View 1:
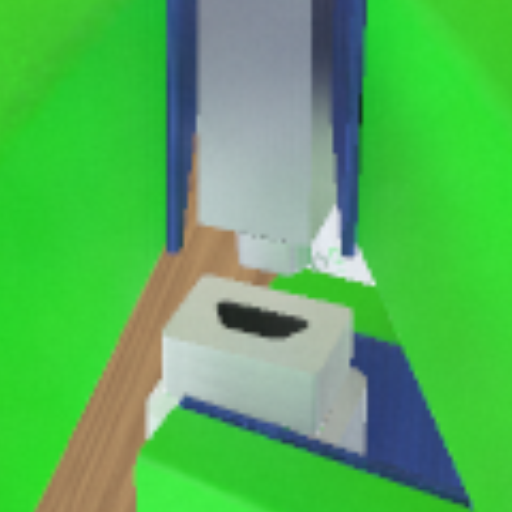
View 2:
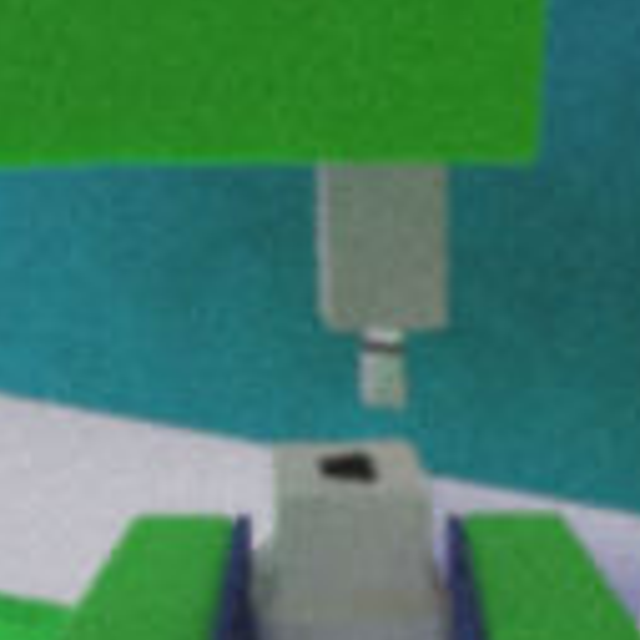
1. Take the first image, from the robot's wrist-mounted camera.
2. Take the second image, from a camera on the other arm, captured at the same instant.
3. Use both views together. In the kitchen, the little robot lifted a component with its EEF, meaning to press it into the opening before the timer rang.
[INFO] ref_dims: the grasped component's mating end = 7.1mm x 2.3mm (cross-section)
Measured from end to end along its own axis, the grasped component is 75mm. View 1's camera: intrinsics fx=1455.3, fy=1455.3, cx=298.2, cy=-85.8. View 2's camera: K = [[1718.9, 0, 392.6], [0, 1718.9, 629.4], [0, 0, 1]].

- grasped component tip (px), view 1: (268, 263)
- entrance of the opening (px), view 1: (258, 321)
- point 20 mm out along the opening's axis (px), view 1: (258, 116)
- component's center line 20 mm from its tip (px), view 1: (268, 56)
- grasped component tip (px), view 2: (381, 397)
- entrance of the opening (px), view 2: (347, 467)
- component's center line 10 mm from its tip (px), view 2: (379, 237)
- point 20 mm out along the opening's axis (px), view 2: (343, 144)
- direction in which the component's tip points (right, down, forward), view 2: [0.01, 0.95, 0.32]
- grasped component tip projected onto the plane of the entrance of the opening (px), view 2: (381, 466)
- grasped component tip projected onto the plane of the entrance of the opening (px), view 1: (268, 307)
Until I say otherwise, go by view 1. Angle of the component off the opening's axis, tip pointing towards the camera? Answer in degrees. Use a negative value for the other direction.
-0.2
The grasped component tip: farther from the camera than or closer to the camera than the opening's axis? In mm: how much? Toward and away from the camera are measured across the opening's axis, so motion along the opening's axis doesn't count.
farther, 2.0 mm
